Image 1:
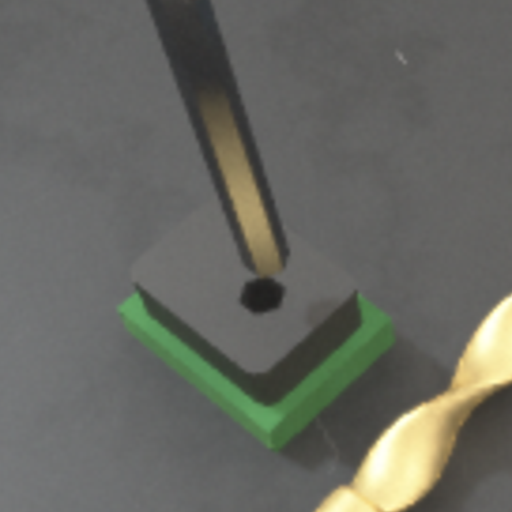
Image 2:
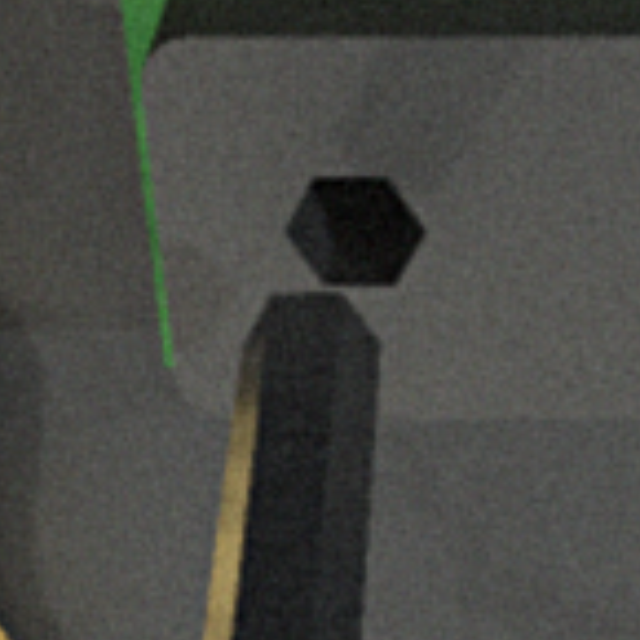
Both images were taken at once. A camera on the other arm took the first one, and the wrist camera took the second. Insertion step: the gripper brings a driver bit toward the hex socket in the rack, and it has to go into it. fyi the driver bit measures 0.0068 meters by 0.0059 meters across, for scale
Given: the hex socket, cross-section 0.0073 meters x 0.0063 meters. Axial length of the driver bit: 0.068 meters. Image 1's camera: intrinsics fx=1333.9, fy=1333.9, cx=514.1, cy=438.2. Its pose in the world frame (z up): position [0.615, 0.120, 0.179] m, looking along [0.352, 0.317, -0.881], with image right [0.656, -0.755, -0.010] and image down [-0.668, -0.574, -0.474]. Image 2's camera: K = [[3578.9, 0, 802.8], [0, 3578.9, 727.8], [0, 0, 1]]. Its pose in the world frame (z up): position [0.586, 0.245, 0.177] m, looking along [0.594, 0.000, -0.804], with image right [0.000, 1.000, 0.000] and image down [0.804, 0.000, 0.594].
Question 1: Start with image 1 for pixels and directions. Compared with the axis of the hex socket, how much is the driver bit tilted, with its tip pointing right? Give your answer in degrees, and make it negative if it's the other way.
+2
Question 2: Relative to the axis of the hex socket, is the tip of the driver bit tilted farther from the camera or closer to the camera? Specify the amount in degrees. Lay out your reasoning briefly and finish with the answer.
If it were straight, the driver bit would be seen about 37° from end-on
It's seen about 40° from end-on
Its tail end leans 40 - 37 = 3° farther from the camera, so its tip points closer to the camera
Answer: 3° closer
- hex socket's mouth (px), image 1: (262, 295)
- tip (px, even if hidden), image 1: (267, 261)
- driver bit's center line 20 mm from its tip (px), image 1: (234, 164)
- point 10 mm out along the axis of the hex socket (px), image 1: (249, 254)
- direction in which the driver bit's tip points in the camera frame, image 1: [0.05, 0.51, 0.86]
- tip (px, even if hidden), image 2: (312, 341)
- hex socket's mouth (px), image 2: (355, 231)
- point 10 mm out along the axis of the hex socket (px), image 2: (334, 331)
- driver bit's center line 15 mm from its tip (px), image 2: (295, 507)
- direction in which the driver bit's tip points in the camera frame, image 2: [-0.06, -0.59, 0.80]
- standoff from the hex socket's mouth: 8.1 mm
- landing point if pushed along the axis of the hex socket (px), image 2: (329, 260)
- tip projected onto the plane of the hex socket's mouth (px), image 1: (277, 293)
